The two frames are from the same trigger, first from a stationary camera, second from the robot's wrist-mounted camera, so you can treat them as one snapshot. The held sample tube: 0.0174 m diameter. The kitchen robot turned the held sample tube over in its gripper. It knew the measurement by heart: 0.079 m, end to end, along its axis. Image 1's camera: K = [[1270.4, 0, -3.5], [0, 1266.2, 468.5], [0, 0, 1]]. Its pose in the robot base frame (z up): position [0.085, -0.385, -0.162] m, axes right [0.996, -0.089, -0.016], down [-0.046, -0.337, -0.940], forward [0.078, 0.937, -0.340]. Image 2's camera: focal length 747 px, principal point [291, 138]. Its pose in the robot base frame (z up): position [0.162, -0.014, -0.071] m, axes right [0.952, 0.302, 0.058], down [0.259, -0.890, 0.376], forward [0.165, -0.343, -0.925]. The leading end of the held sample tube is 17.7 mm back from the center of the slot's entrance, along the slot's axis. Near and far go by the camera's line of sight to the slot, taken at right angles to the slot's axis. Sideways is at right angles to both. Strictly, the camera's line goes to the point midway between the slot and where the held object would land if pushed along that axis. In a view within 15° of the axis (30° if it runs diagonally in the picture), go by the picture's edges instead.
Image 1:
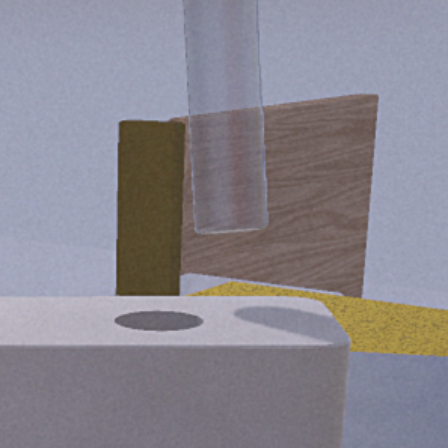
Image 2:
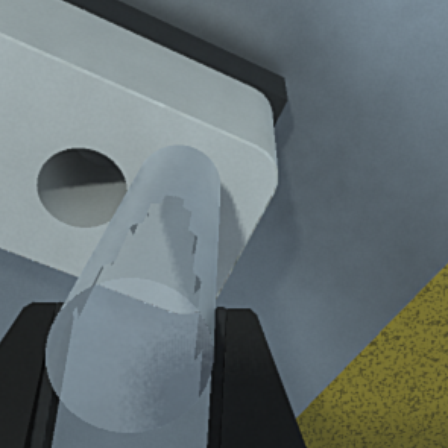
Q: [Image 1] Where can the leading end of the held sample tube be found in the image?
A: [231, 231]
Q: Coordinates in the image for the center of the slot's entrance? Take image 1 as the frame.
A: [158, 320]
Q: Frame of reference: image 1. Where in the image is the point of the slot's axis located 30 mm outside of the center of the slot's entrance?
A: [162, 190]
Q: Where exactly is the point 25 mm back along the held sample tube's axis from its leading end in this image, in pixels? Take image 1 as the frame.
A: [226, 125]
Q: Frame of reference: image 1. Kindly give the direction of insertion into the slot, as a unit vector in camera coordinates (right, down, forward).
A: [0.02, 0.94, 0.34]
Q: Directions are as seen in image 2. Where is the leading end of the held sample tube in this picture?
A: [178, 184]
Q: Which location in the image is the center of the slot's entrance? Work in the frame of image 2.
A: [82, 188]
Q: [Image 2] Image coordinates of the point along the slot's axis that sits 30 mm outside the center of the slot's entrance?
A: [51, 255]
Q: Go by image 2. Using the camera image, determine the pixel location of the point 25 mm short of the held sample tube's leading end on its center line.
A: [169, 217]
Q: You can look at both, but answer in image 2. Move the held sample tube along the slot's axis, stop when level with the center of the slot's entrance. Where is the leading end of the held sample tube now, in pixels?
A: [185, 151]
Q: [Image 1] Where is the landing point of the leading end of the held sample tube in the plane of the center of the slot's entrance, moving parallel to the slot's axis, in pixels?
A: [228, 303]
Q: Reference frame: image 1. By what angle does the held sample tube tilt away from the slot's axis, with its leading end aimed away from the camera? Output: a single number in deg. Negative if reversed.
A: -11
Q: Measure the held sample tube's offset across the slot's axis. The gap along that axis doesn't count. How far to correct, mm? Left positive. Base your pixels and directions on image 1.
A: 16.2 mm
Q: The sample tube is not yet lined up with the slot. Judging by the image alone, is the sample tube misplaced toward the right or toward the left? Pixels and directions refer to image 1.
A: Toward the right
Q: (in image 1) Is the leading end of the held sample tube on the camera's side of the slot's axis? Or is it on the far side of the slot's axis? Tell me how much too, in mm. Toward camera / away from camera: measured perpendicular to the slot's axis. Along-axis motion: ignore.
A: 20.3 mm to the far side
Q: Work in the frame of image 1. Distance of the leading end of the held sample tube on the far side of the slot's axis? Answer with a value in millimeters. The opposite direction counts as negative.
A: 20.3
